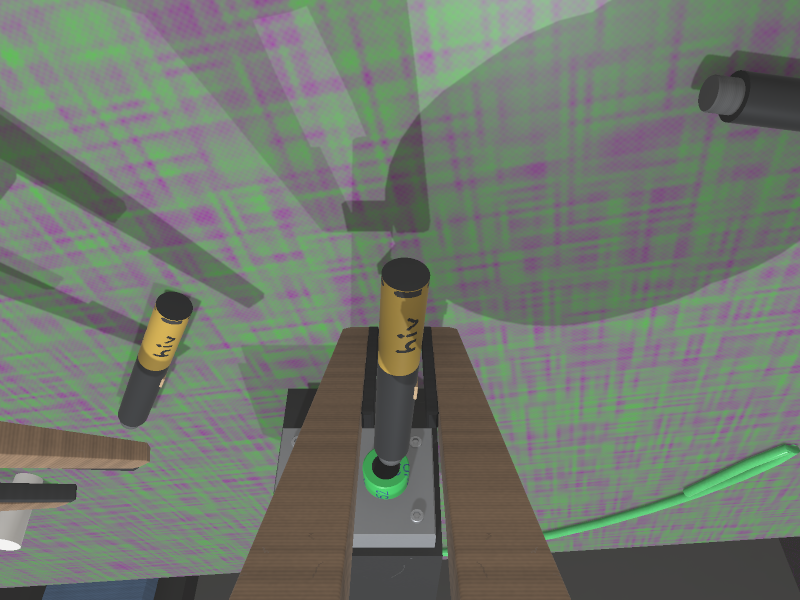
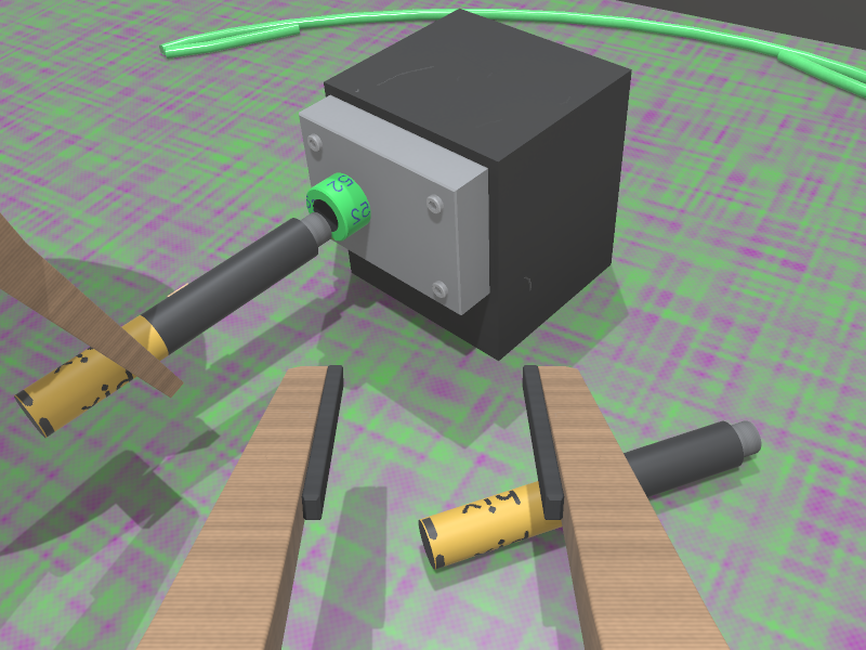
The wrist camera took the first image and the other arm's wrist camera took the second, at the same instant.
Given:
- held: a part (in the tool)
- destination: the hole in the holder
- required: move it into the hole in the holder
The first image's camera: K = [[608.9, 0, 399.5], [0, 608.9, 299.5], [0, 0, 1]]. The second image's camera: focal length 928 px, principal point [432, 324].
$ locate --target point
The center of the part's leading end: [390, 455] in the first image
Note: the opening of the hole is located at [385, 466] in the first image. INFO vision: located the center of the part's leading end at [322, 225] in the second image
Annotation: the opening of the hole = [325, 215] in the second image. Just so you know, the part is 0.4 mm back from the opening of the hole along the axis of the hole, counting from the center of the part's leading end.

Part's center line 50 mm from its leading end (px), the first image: [399, 350]
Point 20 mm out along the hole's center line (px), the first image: [384, 433]
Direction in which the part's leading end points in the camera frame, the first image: [-0.05, 0.69, 0.72]
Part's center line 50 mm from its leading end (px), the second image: [140, 344]
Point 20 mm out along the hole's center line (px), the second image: [258, 258]
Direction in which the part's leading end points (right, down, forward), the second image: [0.71, -0.55, 0.44]
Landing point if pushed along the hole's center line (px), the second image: [323, 224]
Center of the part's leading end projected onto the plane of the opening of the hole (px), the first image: [390, 455]
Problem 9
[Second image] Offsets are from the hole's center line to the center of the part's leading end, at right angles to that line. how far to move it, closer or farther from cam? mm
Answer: closer, 3.2 mm
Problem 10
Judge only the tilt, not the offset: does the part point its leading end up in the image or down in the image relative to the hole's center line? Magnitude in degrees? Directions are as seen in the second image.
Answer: 0 degrees
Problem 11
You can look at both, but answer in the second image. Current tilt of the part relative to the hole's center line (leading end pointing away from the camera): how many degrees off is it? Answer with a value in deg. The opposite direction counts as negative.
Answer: -4
